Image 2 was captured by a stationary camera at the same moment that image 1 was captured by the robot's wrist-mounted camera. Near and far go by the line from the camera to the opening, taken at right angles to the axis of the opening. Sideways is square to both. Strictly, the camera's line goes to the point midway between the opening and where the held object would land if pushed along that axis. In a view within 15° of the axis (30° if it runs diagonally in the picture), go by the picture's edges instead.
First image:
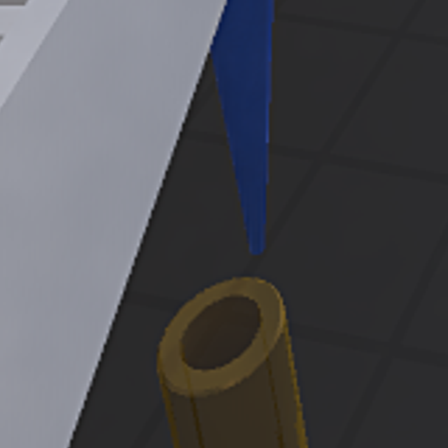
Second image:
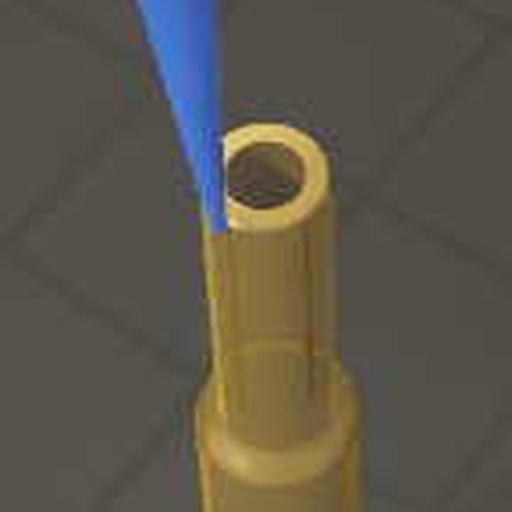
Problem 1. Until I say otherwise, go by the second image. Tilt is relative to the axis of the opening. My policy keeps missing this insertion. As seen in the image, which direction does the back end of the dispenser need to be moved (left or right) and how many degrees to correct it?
Right, 4 degrees

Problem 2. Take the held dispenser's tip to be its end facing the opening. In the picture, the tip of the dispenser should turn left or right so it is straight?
left

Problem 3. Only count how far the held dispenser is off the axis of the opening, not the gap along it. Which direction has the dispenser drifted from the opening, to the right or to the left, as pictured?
It has drifted to the left.

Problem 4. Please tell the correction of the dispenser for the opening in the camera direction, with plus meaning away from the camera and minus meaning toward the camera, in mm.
+8 mm

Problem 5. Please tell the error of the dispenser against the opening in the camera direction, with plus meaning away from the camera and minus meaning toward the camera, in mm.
-8 mm

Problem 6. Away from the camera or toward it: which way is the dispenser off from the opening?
toward

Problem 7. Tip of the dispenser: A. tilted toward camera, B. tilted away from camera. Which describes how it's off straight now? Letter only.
A

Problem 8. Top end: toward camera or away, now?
away

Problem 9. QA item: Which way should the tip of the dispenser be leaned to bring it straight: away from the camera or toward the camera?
The tip should be leaned 2° away from the camera.
